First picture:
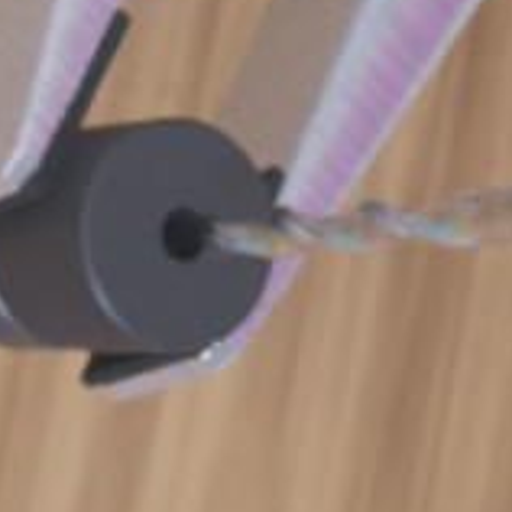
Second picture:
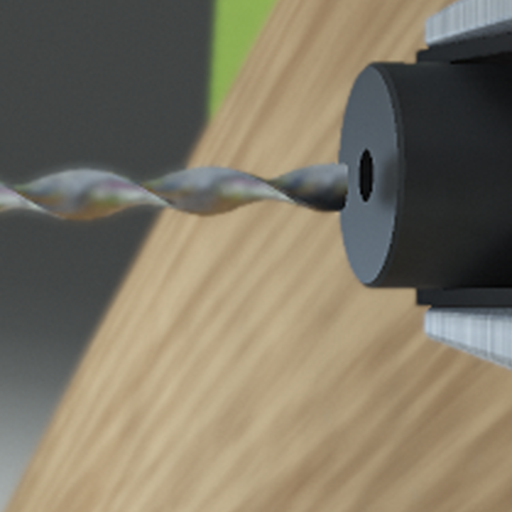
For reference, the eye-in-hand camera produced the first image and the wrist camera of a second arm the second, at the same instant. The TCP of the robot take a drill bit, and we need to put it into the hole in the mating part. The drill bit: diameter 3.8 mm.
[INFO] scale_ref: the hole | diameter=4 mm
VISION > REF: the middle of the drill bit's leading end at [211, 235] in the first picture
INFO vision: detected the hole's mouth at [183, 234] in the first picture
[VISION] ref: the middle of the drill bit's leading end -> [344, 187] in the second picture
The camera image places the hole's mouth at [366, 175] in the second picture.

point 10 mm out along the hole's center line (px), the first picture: [263, 230]
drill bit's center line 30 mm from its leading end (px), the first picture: [502, 216]
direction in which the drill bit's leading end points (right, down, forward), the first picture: [-0.66, -0.01, 0.75]
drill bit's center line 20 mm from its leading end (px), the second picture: [82, 194]
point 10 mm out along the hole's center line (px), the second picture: [237, 173]
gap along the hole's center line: 1.9 mm
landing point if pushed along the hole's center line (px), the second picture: [368, 187]
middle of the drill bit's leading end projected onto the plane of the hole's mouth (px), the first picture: [196, 236]
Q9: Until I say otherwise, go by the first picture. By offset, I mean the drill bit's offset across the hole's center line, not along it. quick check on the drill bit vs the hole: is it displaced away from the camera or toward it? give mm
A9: away from the camera, 1.1 mm
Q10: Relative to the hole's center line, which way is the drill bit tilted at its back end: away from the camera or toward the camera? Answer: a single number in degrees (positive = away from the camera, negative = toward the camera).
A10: 4
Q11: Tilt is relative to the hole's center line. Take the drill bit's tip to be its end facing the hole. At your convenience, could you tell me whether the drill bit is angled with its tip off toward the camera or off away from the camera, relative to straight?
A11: Toward
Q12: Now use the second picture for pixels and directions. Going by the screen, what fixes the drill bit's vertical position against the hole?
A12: Bring it higher
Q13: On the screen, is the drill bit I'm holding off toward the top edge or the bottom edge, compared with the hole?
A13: bottom
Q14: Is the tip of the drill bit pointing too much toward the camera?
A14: No
